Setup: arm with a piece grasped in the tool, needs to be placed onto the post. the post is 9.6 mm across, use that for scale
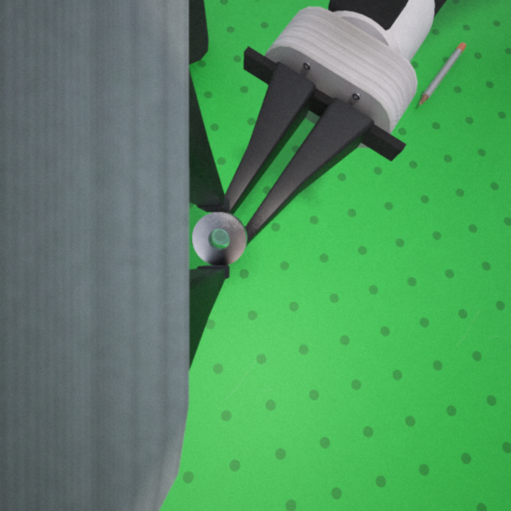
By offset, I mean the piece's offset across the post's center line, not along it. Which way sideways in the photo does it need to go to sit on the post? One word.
left
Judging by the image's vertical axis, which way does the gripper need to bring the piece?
Up
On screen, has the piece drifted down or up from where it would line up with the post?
Down
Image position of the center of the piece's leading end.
[221, 237]
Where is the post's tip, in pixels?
[220, 235]
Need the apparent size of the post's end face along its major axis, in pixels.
11 px
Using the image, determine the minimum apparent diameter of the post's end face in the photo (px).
11 px
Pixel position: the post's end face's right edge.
[225, 235]
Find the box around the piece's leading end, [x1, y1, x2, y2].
[195, 211, 247, 263]
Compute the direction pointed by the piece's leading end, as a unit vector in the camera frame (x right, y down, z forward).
[0.08, -0.20, 0.98]
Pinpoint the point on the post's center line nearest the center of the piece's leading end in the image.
[218, 234]
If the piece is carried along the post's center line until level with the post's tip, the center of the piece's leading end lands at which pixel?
[223, 238]
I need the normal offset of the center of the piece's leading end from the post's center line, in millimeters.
2.2 mm
